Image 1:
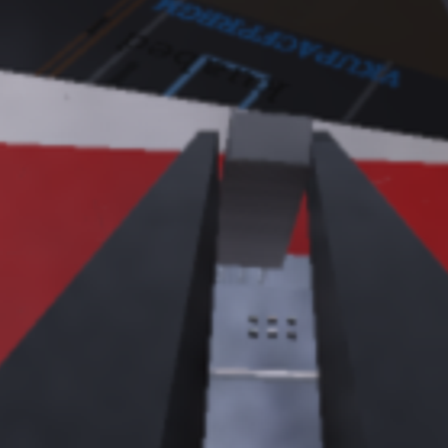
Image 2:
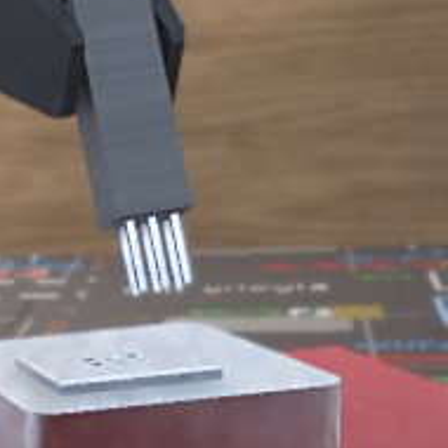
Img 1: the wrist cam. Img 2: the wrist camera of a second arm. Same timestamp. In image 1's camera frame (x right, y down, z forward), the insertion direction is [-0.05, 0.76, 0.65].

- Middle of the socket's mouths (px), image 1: (272, 327)
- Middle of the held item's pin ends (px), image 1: (241, 271)
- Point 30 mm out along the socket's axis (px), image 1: (287, 149)
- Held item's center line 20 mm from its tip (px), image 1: (257, 199)
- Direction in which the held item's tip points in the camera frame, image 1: [-0.11, 0.47, 0.88]
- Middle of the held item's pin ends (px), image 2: (160, 289)
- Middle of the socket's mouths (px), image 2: (115, 359)
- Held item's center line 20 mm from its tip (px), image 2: (124, 115)
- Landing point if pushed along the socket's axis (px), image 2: (160, 359)
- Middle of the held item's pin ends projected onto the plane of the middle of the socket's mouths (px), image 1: (239, 313)

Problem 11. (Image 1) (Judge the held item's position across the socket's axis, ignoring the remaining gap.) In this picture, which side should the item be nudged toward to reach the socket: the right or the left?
It should be nudged toward the right.

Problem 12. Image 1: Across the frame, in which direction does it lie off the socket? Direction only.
left

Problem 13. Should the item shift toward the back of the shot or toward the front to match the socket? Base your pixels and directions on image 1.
Toward the front

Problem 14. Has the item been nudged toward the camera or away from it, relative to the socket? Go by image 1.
Away from it

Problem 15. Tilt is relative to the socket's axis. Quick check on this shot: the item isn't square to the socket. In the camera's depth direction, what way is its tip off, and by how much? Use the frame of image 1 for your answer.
Away from the camera, 21.0°

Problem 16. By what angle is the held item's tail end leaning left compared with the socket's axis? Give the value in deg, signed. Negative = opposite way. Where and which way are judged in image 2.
10.9

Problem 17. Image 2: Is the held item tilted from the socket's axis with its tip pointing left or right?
Right

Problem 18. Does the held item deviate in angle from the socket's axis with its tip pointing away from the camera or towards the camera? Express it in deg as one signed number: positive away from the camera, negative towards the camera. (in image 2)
-18.5

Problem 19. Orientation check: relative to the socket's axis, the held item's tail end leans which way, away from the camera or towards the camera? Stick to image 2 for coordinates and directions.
Away
